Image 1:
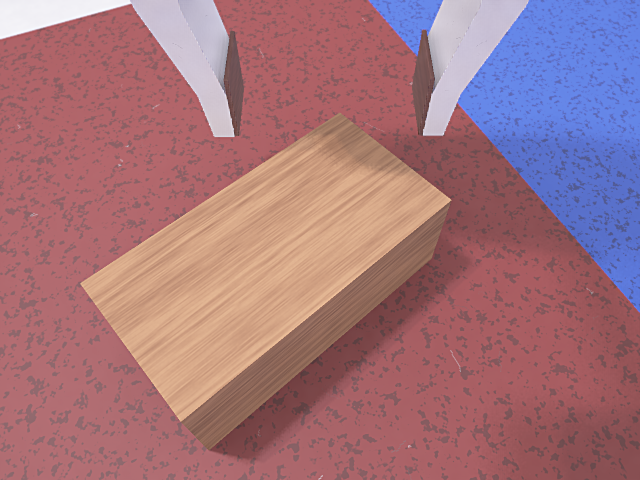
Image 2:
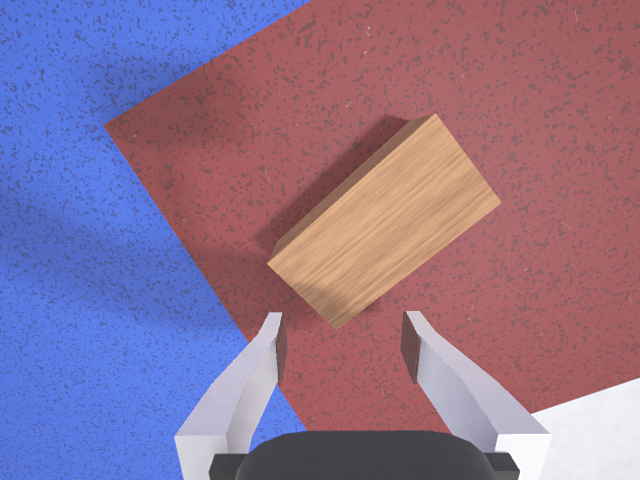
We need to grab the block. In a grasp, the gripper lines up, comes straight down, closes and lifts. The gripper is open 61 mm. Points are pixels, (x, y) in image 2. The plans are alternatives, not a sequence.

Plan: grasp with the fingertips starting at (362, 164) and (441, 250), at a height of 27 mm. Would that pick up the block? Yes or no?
Yes

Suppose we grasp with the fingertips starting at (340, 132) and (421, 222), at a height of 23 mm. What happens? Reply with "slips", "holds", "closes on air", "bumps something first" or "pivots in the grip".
bumps something first

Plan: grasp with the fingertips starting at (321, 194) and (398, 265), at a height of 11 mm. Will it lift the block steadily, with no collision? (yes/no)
yes

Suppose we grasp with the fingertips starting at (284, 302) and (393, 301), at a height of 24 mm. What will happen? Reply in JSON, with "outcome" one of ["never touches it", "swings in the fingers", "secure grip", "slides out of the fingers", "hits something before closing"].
{"outcome": "slides out of the fingers"}

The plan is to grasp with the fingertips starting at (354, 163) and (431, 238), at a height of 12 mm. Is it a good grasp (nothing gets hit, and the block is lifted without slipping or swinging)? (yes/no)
yes

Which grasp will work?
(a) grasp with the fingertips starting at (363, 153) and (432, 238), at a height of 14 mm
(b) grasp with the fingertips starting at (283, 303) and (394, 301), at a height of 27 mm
(a)
